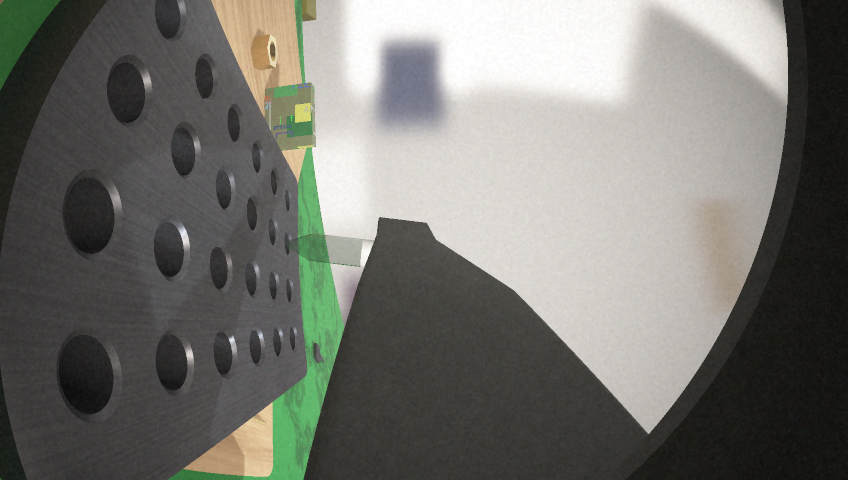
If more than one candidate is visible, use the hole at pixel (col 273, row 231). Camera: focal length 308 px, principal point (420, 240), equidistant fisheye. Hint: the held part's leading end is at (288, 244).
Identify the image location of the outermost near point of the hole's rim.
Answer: (269, 231)

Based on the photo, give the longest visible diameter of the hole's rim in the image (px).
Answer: 27

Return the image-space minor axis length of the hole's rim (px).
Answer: 8

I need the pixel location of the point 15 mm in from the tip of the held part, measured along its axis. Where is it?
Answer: (329, 249)

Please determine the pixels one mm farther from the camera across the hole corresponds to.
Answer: 0.8

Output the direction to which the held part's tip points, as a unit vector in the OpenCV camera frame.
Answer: [-0.98, -0.11, -0.14]

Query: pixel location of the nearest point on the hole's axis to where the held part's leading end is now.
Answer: (294, 229)

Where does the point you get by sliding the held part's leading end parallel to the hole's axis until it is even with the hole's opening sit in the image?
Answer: (265, 246)

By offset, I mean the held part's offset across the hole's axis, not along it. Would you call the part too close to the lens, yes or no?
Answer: Yes

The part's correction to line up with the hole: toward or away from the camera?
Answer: Away

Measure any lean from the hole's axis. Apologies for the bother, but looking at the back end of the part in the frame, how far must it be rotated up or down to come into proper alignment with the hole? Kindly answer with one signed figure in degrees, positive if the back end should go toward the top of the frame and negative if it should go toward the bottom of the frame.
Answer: +11°

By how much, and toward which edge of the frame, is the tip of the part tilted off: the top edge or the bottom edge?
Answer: 11° toward the top edge

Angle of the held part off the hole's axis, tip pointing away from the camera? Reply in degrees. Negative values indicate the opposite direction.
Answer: 1
